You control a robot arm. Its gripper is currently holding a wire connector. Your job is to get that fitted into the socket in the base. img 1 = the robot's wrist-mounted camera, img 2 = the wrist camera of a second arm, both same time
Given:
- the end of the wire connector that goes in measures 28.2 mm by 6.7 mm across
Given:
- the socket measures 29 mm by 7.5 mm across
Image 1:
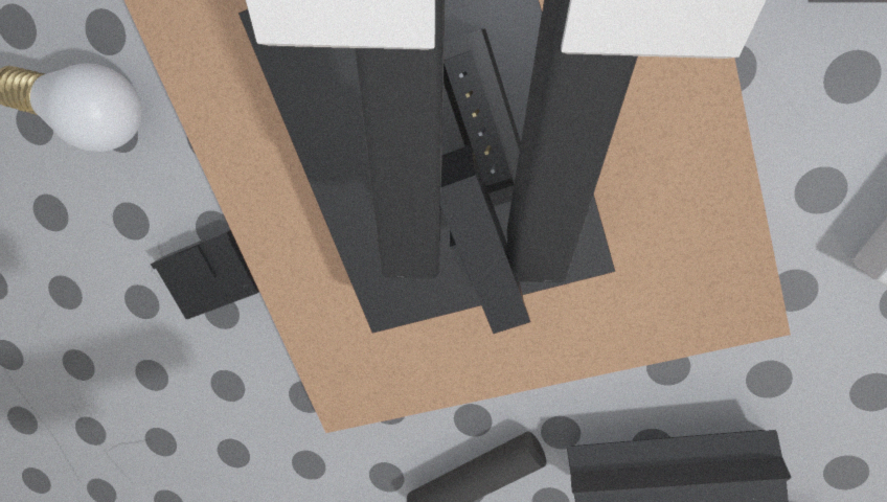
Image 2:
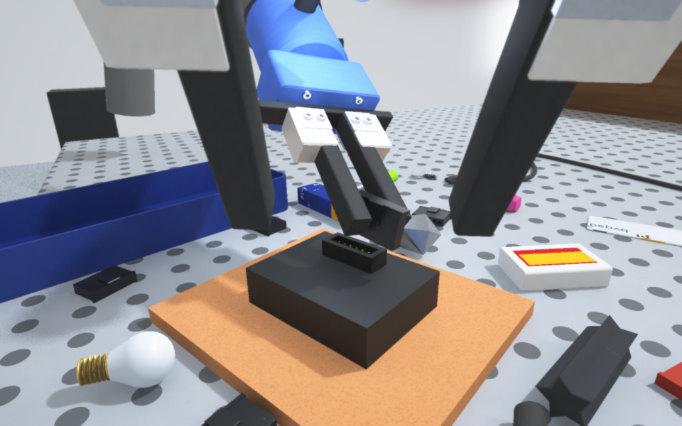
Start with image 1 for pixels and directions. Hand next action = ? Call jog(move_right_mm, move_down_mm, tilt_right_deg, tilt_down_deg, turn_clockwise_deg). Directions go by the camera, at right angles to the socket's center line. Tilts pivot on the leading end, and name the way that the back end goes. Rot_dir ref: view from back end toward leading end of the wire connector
jog(-1.8, -16.2, -9, -6, 1)
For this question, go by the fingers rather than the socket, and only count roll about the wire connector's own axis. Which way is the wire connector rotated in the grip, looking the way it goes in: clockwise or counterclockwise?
counterclockwise
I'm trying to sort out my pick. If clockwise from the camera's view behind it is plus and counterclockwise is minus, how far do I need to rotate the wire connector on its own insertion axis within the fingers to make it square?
22°
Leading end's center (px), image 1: (478, 213)
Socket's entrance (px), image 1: (476, 125)
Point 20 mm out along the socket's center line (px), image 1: (464, 142)
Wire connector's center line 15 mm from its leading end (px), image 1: (482, 244)
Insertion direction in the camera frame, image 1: [0.16, -0.34, 0.93]
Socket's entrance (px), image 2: (353, 244)
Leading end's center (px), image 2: (372, 238)
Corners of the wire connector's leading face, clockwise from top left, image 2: (347, 229), (355, 227), (399, 248), (391, 251)
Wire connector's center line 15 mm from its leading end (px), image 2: (378, 212)
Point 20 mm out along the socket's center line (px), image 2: (353, 210)
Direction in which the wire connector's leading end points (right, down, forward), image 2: [-0.17, 0.91, 0.37]
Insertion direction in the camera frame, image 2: [0.01, 0.93, 0.37]
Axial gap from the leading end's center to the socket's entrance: 9.4 mm
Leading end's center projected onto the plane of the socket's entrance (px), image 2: (372, 255)
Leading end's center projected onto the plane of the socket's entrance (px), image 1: (483, 201)
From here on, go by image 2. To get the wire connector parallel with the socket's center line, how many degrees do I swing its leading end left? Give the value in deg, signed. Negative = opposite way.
-11
